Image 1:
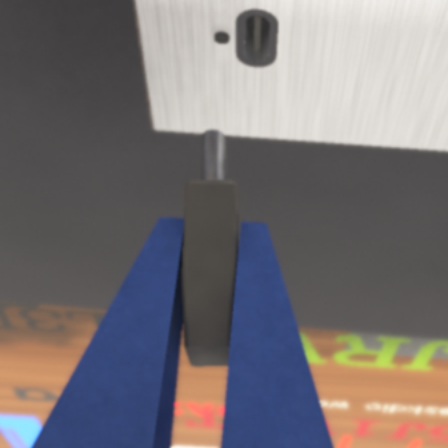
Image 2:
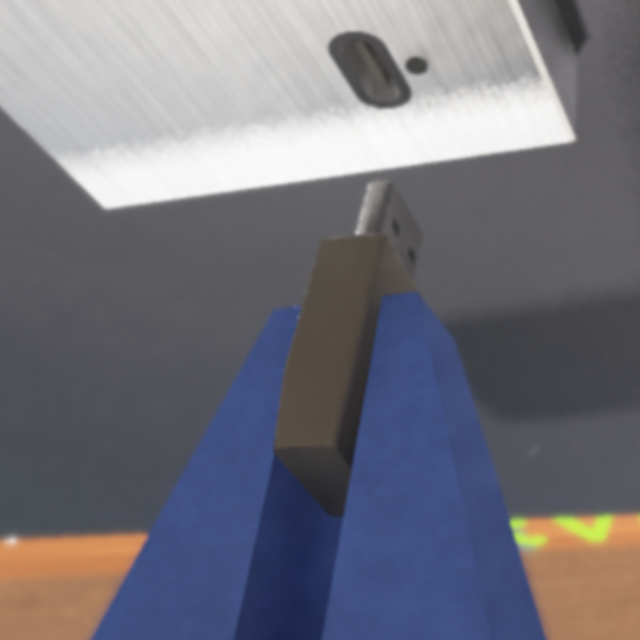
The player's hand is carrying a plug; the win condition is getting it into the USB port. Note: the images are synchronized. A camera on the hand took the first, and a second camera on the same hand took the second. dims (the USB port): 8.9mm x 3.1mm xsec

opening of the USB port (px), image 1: [256, 39]
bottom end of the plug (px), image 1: [214, 143]
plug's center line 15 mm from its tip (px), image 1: [211, 266]
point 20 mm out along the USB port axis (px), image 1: [245, 175]
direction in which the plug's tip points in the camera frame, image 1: [-0.02, -0.94, 0.35]
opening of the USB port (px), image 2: [370, 71]
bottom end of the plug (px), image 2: [397, 211]
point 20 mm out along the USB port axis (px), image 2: [349, 265]
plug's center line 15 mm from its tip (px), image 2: [360, 363]
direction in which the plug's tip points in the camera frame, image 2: [0.13, -0.81, 0.57]
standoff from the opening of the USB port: 0.0157 m
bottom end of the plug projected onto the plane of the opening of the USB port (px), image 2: [410, 61]
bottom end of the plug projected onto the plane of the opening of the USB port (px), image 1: [225, 39]
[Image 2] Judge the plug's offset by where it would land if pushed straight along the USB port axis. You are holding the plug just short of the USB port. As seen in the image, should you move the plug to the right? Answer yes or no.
No
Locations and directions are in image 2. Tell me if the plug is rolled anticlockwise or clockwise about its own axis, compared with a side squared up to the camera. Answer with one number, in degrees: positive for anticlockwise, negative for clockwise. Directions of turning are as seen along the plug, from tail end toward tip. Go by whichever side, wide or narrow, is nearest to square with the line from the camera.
+29
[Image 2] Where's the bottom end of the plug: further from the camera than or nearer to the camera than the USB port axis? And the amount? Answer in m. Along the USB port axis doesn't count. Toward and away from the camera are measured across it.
nearer, 0.0021 m
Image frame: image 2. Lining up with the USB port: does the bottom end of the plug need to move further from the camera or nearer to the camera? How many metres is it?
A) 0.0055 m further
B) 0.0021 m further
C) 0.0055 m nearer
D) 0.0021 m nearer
B
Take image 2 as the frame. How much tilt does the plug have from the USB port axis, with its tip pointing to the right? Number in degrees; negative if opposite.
+7
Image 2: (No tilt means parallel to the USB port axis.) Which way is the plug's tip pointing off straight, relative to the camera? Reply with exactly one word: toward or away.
away
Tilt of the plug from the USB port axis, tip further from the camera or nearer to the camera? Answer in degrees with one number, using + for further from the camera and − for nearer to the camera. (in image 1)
-8
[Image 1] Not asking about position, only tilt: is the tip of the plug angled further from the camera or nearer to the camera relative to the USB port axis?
nearer
